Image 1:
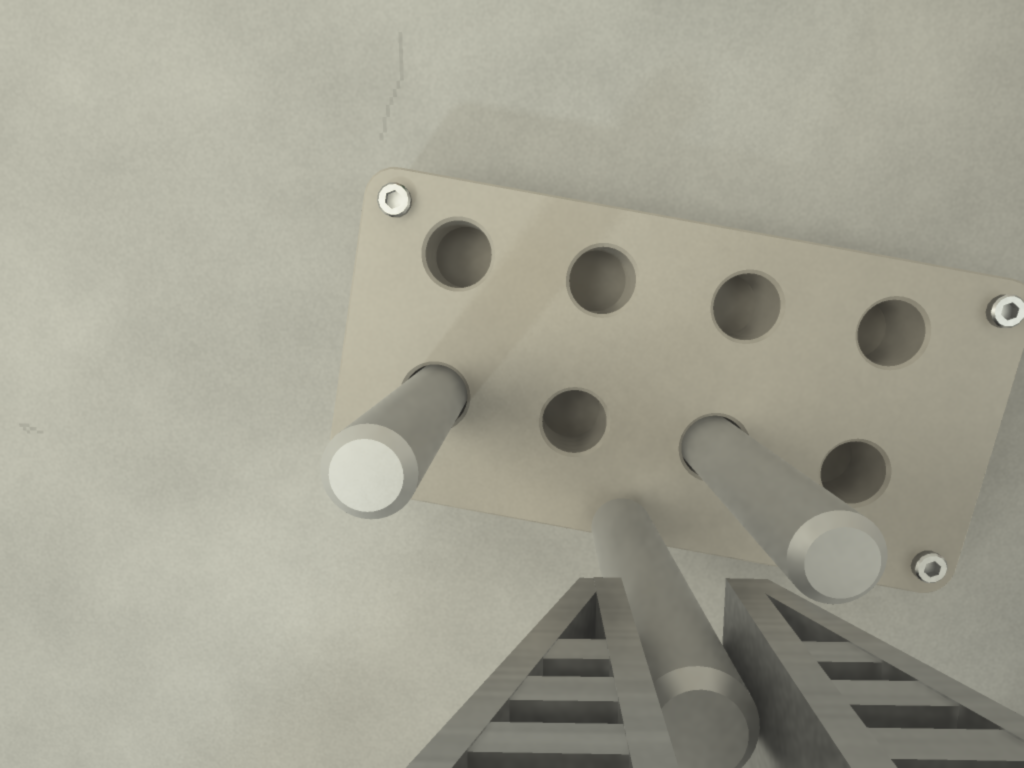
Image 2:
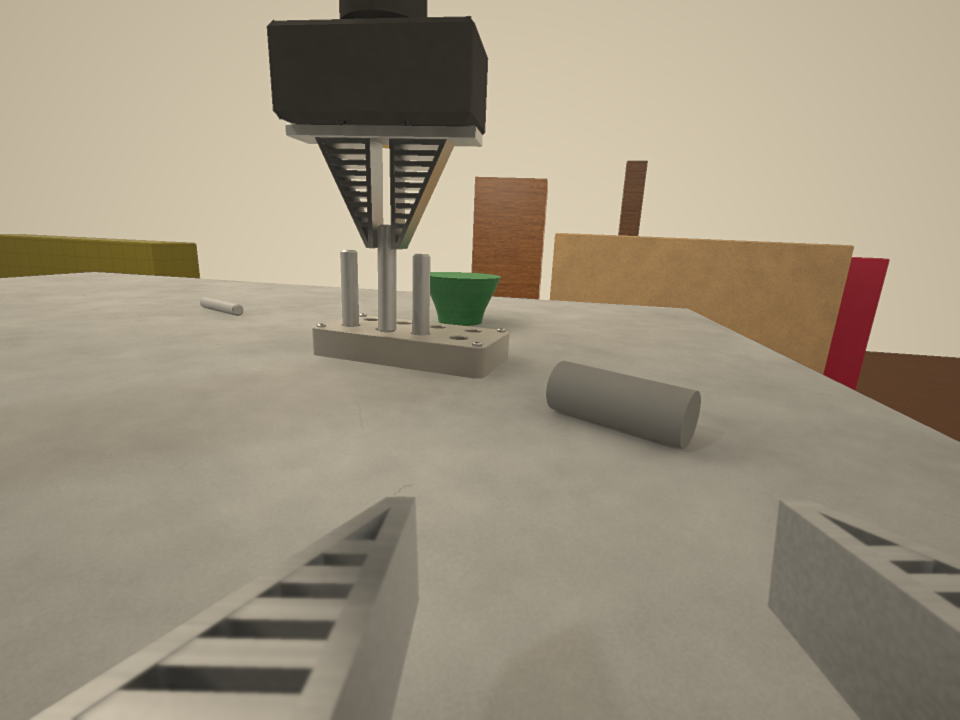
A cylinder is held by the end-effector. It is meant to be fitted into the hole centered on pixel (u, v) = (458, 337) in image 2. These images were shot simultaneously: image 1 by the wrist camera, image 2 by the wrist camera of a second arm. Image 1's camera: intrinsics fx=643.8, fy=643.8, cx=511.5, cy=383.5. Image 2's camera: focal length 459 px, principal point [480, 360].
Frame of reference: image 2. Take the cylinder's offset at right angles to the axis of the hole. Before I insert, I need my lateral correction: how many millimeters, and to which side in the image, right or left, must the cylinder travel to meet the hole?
41.8 mm, right
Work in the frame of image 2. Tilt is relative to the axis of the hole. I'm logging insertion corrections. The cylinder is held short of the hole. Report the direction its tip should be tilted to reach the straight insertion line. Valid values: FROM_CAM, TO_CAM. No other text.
FROM_CAM
